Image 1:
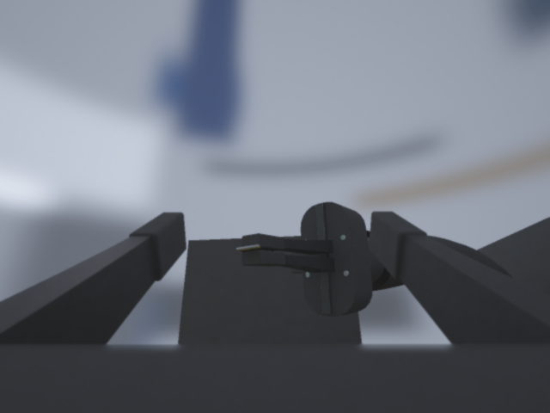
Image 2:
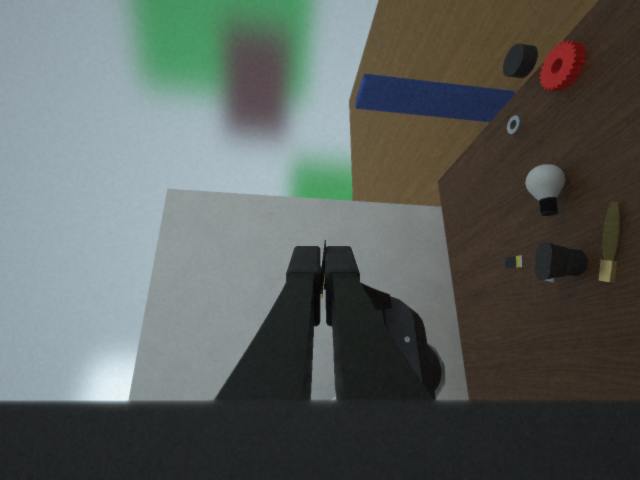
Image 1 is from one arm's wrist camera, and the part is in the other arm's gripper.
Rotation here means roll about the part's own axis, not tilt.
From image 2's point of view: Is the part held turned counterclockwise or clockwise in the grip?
clockwise
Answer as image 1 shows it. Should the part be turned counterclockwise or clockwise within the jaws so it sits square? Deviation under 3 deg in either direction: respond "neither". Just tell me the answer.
clockwise
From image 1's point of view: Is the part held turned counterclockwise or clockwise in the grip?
counterclockwise
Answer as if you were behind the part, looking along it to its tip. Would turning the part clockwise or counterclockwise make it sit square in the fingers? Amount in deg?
7 deg counterclockwise
